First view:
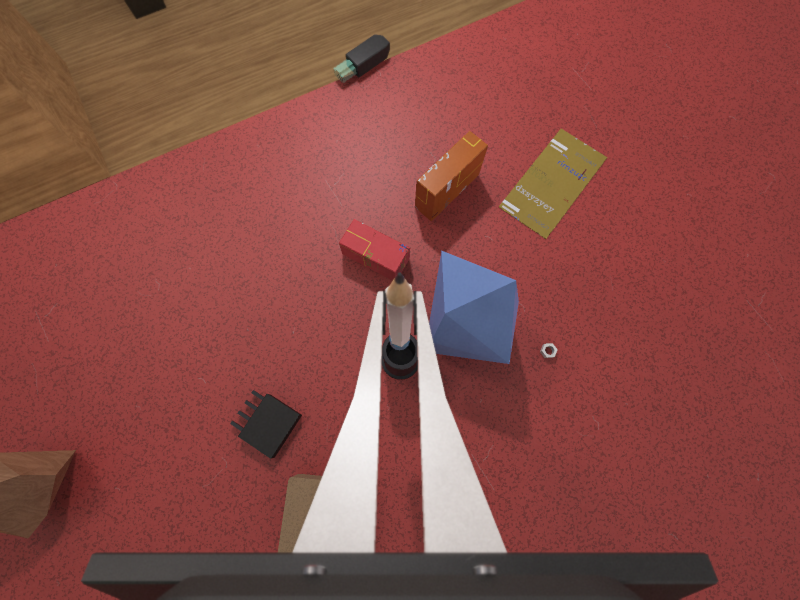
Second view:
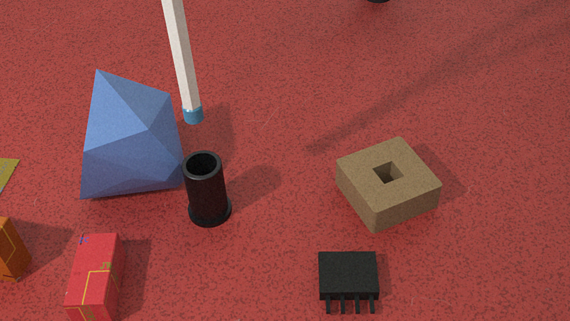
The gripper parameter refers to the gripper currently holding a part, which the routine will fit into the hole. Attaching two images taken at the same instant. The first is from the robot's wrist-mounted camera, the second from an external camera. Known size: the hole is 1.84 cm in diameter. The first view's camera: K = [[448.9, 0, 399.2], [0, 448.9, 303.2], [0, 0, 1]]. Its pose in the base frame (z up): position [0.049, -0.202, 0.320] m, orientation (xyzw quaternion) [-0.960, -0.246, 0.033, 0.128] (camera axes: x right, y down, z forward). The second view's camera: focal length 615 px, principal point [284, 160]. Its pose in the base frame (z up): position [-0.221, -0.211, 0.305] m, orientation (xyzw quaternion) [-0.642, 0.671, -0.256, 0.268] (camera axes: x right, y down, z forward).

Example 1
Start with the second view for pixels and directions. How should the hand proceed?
It's lined up and straight, so guide it straight in.
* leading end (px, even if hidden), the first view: [399, 340]
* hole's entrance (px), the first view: [400, 350]
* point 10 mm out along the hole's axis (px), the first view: [400, 347]
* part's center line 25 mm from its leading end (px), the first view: [399, 331]
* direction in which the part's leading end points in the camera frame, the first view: [0.00, 0.26, 0.96]
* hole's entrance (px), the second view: [201, 164]
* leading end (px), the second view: [194, 119]
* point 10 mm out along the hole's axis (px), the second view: [199, 152]
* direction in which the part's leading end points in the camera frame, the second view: [0.03, 0.69, 0.73]
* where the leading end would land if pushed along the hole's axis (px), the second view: [203, 164]
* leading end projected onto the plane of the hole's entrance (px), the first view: [399, 351]

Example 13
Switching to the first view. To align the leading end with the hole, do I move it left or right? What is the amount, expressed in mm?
1 mm right
